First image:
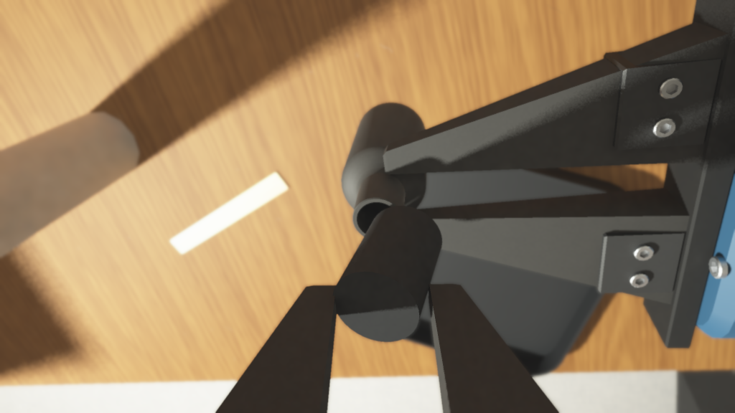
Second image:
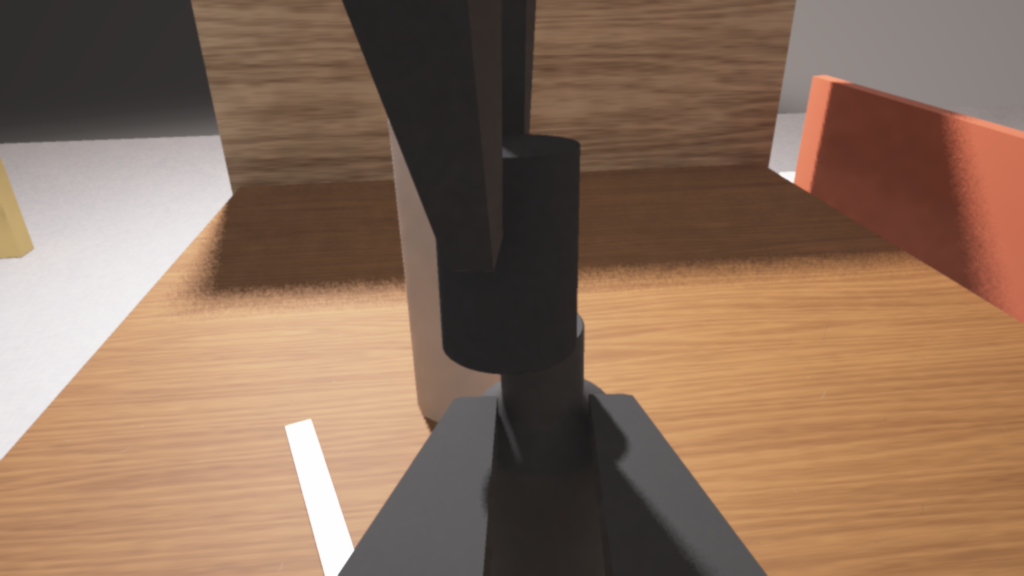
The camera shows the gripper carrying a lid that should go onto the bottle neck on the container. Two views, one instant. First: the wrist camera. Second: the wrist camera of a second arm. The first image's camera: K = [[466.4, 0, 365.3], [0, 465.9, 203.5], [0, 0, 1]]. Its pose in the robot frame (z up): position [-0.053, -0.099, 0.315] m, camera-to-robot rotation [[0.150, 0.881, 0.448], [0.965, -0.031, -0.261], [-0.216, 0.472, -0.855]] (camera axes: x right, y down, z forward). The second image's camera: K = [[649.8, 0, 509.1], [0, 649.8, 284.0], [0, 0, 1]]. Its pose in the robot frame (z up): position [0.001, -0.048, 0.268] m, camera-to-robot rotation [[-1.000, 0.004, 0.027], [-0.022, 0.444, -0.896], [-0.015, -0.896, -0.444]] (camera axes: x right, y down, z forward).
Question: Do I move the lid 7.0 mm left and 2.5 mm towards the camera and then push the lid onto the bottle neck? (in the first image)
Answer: No. Swing the lid's back end 11.5° right, pivoting on its leading end. Then make that move, and slide it straight on.
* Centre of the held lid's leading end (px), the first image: (405, 237)
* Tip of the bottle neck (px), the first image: (377, 220)
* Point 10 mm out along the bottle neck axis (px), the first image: (373, 244)
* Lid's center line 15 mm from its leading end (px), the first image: (388, 276)
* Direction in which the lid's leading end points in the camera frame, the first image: [0.30, -0.48, 0.82]
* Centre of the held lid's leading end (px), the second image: (509, 343)
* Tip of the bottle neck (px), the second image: (540, 324)
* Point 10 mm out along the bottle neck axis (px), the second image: (538, 261)
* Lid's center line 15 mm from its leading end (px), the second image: (506, 229)
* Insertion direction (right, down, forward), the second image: [0.05, 0.84, 0.53]
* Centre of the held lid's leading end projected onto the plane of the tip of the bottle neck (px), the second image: (510, 354)
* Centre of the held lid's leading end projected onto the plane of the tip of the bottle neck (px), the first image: (406, 232)
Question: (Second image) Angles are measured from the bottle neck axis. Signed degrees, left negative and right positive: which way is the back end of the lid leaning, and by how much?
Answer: +1.8°
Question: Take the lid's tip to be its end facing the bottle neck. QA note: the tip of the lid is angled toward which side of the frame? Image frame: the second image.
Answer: Left
